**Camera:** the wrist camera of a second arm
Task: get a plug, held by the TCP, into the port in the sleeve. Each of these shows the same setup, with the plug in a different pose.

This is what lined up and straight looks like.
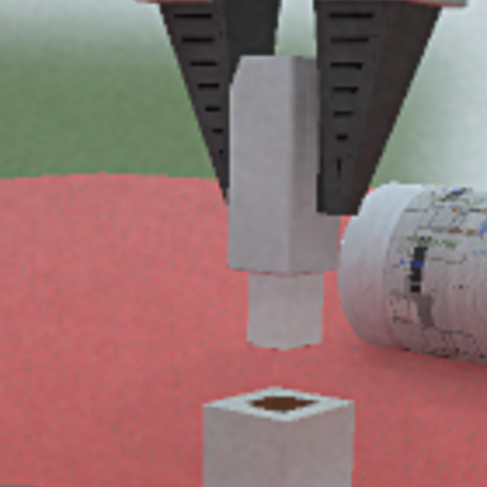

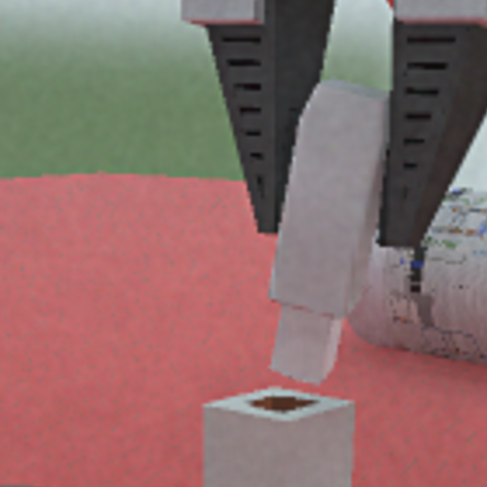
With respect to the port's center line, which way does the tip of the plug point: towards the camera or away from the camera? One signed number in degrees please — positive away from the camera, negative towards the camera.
8
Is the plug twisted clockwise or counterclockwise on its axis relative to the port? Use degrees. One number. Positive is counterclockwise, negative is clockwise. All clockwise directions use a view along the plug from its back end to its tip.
23
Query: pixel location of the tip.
[300, 370]

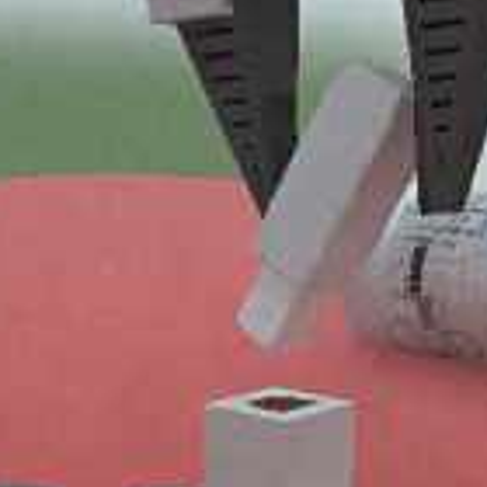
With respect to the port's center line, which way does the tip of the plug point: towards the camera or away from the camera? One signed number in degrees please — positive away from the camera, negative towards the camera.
14
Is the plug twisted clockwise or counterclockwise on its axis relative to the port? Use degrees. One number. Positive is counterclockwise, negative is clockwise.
0
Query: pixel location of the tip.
[268, 334]

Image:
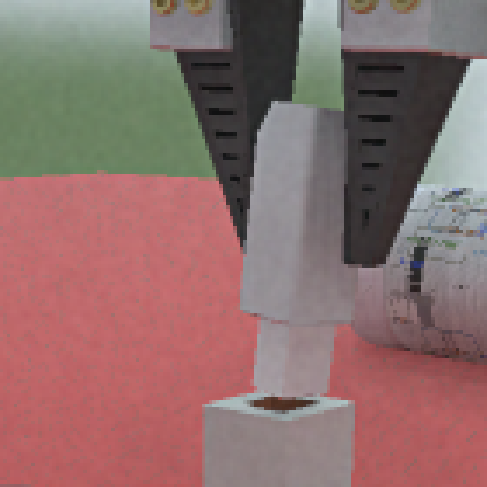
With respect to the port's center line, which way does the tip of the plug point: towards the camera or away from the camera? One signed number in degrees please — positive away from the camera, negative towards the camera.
0
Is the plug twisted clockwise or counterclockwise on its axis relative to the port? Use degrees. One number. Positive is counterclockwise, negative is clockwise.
-10
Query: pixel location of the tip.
[286, 390]

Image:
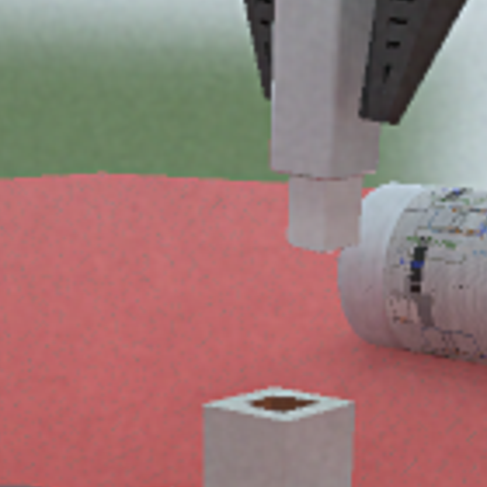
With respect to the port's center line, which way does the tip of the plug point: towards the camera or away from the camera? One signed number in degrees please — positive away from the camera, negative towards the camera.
7
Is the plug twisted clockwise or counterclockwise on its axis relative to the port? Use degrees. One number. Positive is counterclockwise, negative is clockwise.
0
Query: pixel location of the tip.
[320, 244]

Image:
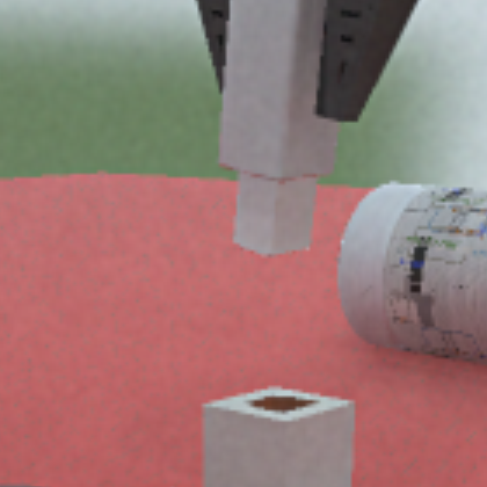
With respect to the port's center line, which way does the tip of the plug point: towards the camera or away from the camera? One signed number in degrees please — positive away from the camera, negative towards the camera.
9
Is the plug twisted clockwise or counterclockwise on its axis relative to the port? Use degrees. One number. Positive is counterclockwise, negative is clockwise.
0
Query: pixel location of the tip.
[268, 246]

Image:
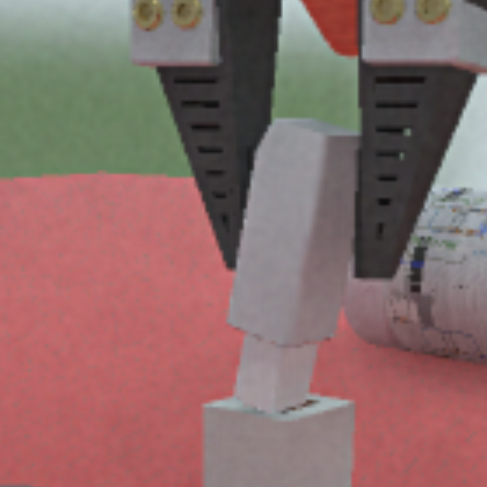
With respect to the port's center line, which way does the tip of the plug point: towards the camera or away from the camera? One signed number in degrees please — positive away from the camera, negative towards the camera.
7
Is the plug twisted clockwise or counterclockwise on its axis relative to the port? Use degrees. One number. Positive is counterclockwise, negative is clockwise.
2
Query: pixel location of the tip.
[267, 400]

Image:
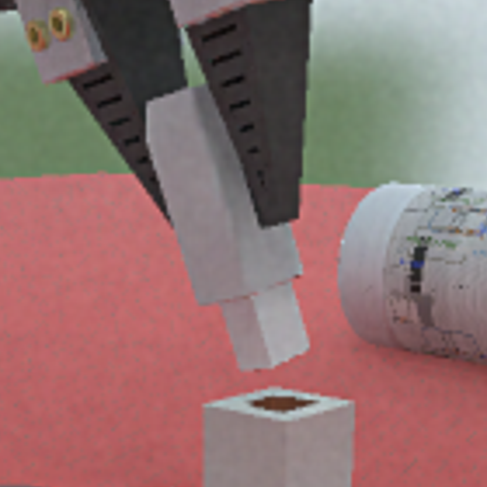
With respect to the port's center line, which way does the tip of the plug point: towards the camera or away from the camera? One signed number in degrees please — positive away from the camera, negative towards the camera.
-1
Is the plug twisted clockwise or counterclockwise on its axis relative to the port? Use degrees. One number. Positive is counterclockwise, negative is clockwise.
-2
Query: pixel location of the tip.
[272, 361]
